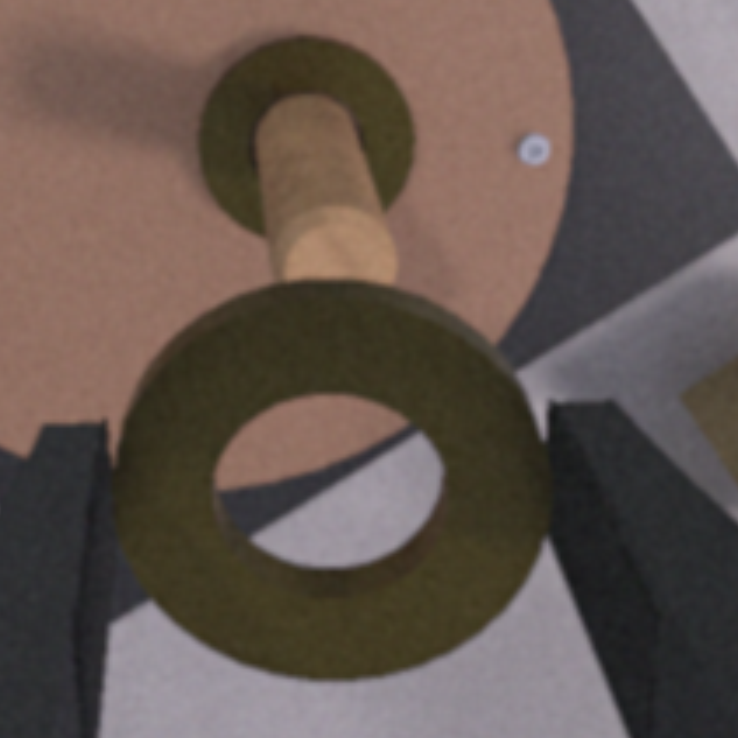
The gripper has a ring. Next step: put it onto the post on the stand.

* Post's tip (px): [335, 270]
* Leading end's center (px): [328, 470]
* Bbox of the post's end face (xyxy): [285, 224, 384, 315]
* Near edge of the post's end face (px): [326, 225]
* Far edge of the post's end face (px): [343, 314]
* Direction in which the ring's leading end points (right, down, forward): [0.05, -0.29, 0.96]
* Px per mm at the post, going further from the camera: 6.2
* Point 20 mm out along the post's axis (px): [349, 333]
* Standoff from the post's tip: 68.8 mm
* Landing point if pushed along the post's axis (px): [284, 200]

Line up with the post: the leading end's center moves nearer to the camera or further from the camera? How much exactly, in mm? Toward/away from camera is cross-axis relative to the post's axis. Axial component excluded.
Further, 12.2 mm

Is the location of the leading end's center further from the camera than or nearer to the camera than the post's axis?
Nearer

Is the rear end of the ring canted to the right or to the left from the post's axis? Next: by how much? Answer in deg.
Left, 3°

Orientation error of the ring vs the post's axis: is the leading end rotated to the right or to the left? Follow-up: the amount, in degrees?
Right, 3°

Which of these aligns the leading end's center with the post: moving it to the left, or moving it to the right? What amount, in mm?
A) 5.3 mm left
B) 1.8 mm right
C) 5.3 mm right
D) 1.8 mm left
C

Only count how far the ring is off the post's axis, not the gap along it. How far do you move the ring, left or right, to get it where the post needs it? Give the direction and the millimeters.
5.3 mm right
